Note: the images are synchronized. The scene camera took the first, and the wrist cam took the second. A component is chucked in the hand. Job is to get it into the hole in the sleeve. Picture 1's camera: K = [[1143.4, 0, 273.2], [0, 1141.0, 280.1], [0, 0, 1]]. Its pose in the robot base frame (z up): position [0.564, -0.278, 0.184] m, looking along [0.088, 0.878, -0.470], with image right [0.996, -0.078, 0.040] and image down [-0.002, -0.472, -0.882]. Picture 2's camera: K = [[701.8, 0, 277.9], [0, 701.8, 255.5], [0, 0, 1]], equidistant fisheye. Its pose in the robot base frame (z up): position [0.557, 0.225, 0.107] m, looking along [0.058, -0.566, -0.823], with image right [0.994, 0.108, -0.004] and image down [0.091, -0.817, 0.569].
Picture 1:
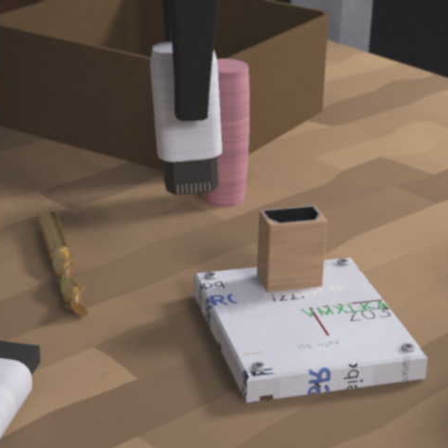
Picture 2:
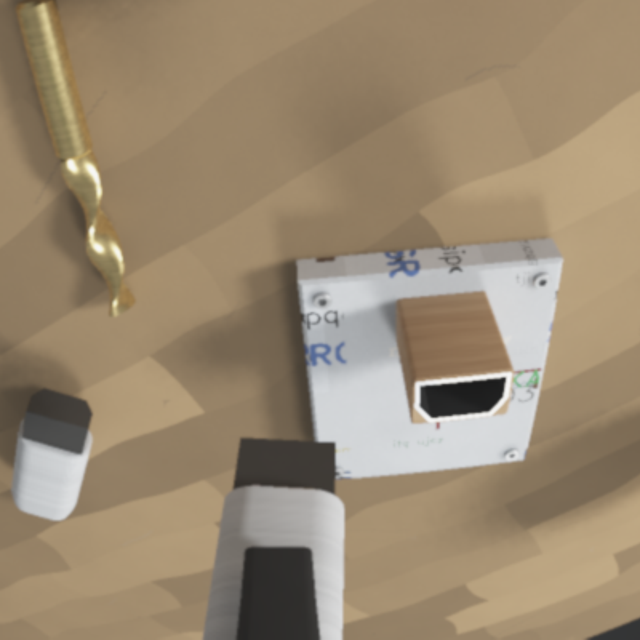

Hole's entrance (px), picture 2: (462, 398)
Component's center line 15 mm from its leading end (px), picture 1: (189, 149)
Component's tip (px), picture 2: (287, 456)
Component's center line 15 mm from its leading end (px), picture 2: (283, 515)
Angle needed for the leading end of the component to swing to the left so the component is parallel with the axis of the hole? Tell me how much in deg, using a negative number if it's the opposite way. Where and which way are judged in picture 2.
4
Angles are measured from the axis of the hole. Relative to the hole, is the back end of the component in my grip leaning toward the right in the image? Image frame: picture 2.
No
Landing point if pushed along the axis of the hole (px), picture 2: (287, 408)
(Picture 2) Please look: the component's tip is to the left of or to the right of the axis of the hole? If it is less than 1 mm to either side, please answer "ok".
Left
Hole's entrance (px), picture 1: (292, 215)
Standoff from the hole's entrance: 13.9 mm
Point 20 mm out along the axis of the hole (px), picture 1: (295, 166)
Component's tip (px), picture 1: (192, 187)
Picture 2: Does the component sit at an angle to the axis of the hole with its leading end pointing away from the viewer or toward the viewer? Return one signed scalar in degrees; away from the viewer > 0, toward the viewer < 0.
2
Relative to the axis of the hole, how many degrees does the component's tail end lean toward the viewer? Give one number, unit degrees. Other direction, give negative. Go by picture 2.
2
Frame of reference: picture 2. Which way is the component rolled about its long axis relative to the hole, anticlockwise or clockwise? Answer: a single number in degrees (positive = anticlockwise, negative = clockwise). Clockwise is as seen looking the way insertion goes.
-6
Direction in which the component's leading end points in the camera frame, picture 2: [0.07, -0.55, 0.83]
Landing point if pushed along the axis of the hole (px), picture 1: (192, 221)
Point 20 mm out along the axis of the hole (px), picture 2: (479, 468)
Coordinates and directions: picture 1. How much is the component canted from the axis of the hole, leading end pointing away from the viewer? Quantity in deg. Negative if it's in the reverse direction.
0
